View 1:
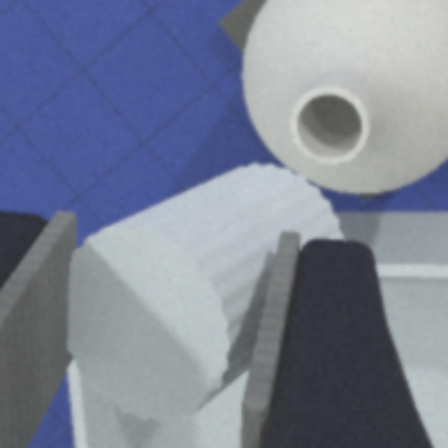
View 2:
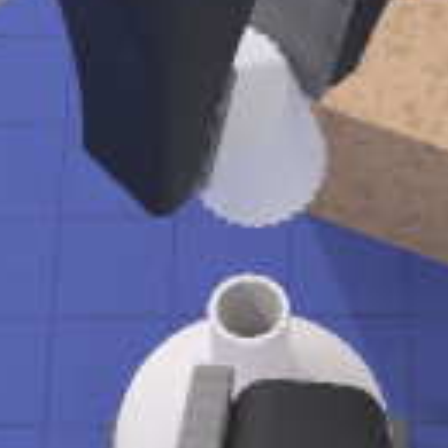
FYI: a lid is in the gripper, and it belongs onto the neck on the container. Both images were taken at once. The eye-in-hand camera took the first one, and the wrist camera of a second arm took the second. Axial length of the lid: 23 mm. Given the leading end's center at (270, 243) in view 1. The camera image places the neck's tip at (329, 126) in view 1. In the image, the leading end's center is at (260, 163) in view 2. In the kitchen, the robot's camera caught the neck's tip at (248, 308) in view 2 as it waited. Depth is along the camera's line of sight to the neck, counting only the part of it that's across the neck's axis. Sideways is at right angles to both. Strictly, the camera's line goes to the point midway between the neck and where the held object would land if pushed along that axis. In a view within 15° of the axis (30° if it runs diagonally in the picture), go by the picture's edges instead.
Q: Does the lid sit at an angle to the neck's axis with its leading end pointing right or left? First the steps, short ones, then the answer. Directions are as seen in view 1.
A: Leading end at (270, 243)
20 mm back along its center line: (158, 313)
If it were straight, that would be at (222, 325)
The difference has a component of 61.3 px left
At about 12.01 px/mm, that's 61.3 / 12.01 = 5.1 mm
Its tail end leans asin(5.1 / 20) = 15° that way, so its leading end points right
Final answer: Right

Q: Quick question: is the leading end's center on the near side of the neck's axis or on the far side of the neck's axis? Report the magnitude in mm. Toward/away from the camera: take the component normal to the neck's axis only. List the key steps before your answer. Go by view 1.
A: View 1: leading end at (270, 243), neck at (329, 126)
View 2: leading end at (260, 163), neck at (248, 308)
Let g be the gap along the axis, d the offset away from view 1's camera, and s the offset to the right in view 1
s ≈ 1.2 mm
In view 1 it looks 13.4 mm out along the axis: 0.26 g + 0.96 d - 0.02 s = 13.4
In view 2 it looks 17.8 mm out along the axis: 0.5 g - 0.82 d + 0.27 s = 17.8
Solving: g = 40.1 mm, d = 3.1 mm
Final answer: Far side, 3.1 mm
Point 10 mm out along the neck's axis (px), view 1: (318, 143)
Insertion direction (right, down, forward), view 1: [0.13, -0.20, 0.97]
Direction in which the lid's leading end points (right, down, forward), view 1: [0.40, -0.17, 0.90]
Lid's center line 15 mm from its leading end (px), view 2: (233, 116)
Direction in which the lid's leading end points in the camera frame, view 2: [0.19, 0.39, 0.90]
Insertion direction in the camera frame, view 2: [-0.01, 0.59, 0.81]
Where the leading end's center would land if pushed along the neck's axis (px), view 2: (264, 323)
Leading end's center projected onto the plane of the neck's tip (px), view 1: (326, 148)
